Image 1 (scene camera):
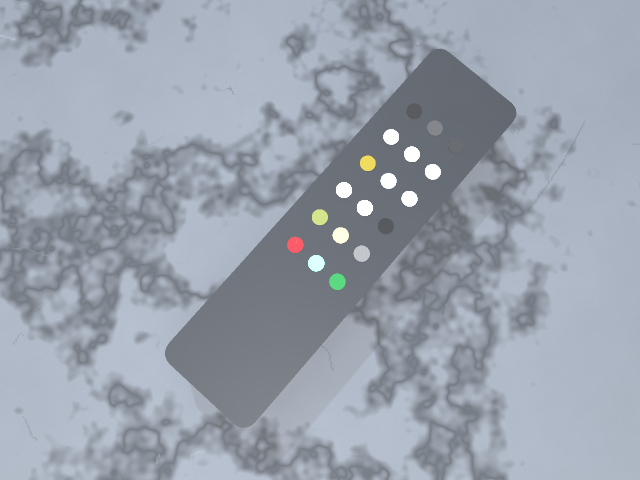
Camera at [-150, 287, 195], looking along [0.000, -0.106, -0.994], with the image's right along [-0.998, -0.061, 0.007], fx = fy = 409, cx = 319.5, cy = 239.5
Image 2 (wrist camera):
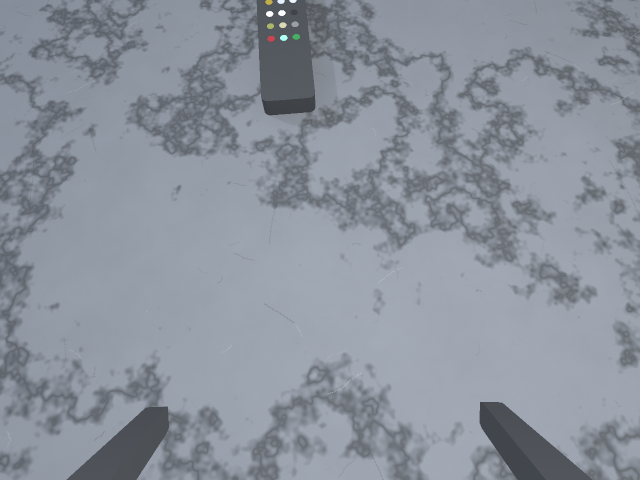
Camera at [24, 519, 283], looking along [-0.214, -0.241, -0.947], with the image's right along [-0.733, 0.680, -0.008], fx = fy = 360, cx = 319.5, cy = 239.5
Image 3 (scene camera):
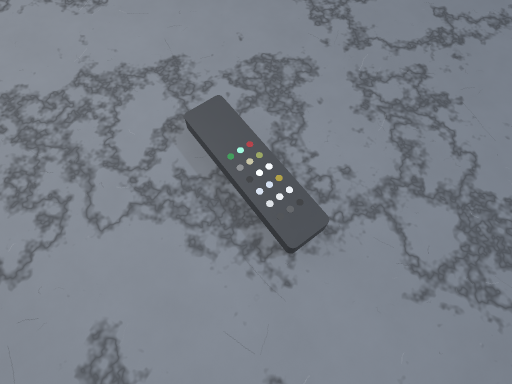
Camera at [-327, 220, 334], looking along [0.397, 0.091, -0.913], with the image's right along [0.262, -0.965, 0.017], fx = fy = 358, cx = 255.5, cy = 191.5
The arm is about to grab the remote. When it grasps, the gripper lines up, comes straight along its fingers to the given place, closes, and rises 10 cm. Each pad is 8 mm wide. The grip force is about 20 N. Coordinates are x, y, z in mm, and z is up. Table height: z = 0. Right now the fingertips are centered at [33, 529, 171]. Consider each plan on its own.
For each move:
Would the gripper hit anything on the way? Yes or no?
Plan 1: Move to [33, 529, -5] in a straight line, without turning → Yes
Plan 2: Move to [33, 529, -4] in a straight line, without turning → Yes
